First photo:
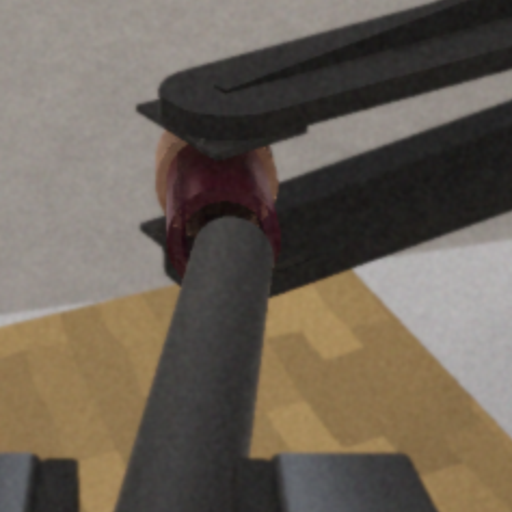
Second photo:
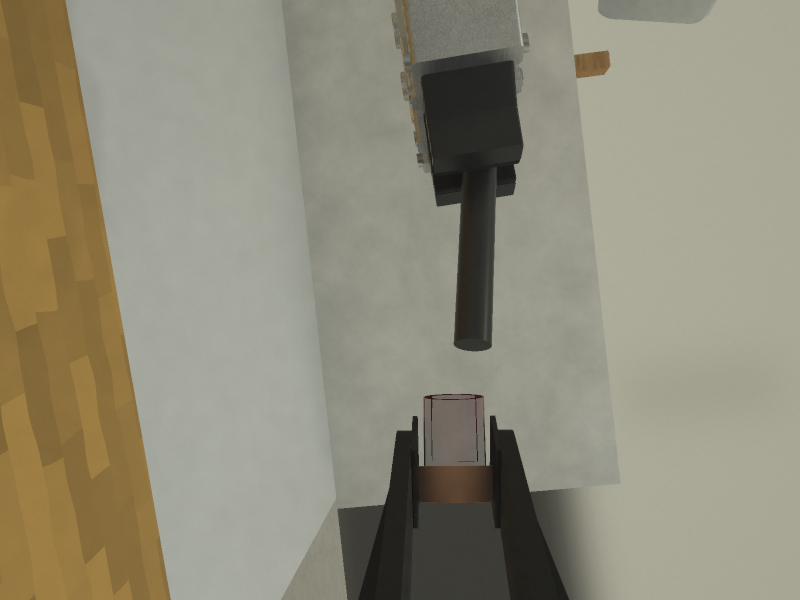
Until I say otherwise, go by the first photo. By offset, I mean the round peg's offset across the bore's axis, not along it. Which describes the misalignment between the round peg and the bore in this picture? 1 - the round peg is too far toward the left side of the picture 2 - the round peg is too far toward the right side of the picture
2
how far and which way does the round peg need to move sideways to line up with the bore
0.8 mm left
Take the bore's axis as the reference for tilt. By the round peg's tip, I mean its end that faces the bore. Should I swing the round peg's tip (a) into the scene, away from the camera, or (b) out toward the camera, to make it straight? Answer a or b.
b
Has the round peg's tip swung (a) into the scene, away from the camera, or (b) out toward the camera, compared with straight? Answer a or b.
a
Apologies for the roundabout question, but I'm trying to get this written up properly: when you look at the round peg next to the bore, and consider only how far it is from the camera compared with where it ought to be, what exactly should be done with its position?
Move it farther from the camera
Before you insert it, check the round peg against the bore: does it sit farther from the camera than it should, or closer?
Closer
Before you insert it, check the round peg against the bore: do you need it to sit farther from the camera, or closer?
Farther
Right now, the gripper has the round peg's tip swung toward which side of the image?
Right
